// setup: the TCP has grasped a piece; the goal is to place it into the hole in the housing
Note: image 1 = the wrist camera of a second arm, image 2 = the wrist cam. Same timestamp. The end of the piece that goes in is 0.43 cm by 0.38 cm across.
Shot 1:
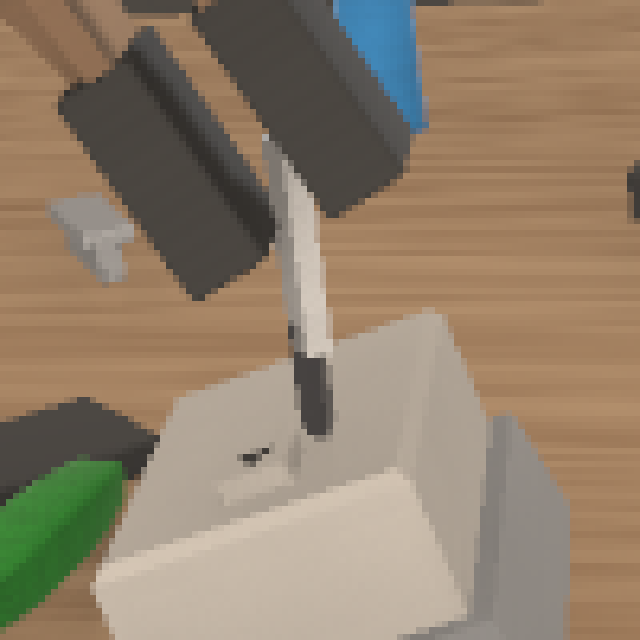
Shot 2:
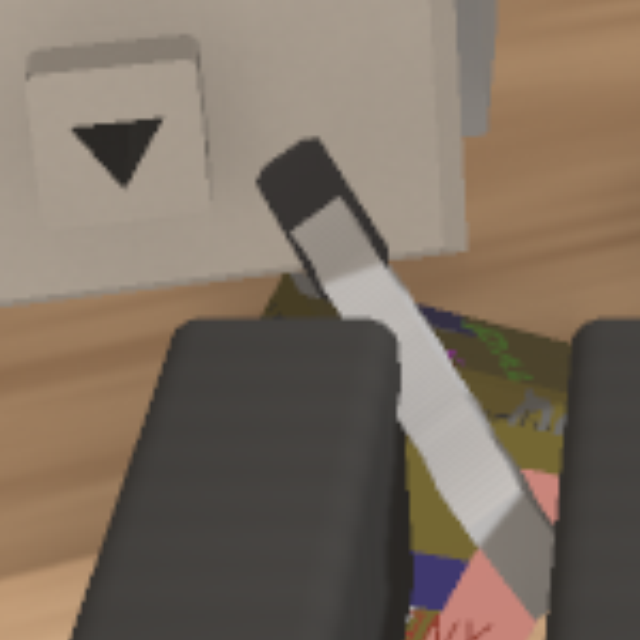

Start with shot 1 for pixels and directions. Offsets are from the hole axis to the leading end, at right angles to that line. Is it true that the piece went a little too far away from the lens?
No
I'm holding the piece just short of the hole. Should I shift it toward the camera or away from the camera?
I should shift it away from the camera.
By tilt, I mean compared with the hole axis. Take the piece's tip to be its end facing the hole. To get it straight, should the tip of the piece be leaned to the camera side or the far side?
Lean it 3° to the camera side.
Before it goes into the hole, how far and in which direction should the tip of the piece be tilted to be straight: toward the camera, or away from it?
3° toward the camera
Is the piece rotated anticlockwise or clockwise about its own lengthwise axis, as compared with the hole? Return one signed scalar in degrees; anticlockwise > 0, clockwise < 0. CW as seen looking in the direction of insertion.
+26
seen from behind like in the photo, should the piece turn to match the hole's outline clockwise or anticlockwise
clockwise
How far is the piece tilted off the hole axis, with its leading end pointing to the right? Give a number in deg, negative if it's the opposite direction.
-15
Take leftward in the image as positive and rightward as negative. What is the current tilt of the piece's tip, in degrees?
15°
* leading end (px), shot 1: (323, 435)
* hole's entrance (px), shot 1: (254, 456)
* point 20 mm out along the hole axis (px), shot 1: (190, 311)
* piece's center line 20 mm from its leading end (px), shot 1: (301, 276)
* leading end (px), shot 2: (289, 161)
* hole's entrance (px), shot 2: (119, 145)
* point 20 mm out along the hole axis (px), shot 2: (102, 365)
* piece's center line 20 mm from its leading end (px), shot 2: (402, 348)
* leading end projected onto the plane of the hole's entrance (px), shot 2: (289, 157)
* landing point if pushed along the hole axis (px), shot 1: (324, 438)
